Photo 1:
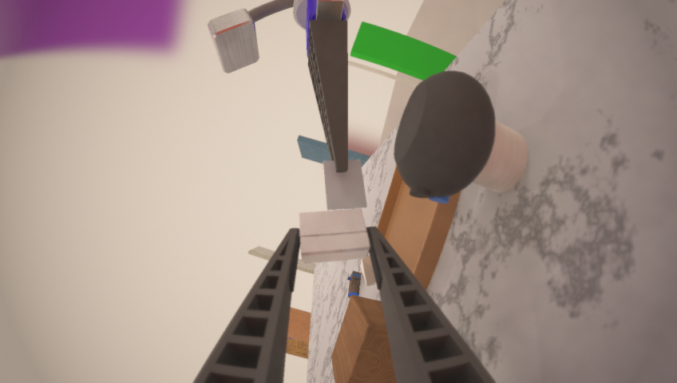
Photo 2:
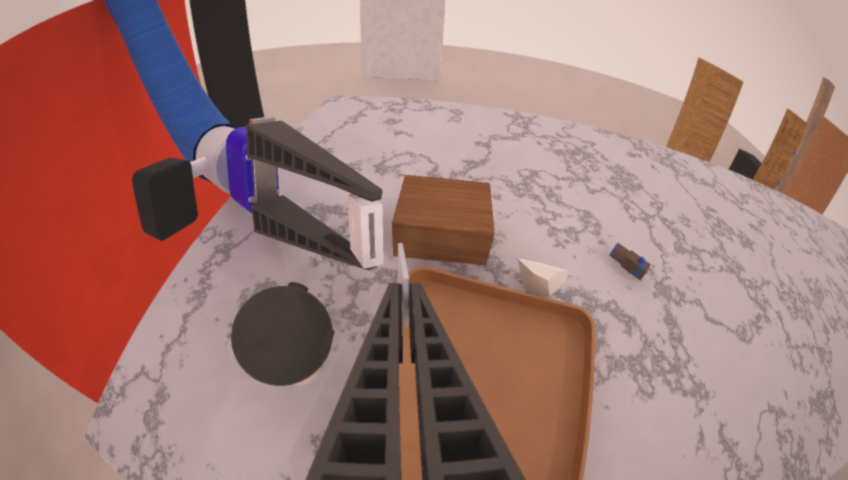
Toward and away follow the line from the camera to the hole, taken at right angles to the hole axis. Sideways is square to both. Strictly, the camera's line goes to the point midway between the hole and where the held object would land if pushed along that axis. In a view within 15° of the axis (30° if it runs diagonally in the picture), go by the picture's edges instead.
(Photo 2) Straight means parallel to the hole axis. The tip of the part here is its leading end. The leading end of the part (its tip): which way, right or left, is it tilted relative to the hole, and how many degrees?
Right, 16°

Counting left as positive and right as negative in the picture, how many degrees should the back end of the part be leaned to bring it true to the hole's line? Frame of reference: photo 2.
-16°

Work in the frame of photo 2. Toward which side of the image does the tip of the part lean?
Right

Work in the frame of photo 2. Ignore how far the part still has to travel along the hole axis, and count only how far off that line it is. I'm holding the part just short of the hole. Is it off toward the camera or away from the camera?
It's off away from the camera.

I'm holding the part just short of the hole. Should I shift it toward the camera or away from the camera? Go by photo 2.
I should shift it toward the camera.

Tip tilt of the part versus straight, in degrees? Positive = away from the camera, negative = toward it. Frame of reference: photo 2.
+12°

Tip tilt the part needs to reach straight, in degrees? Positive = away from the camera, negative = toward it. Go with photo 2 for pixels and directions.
-12°

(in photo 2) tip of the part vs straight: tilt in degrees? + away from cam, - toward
+12°
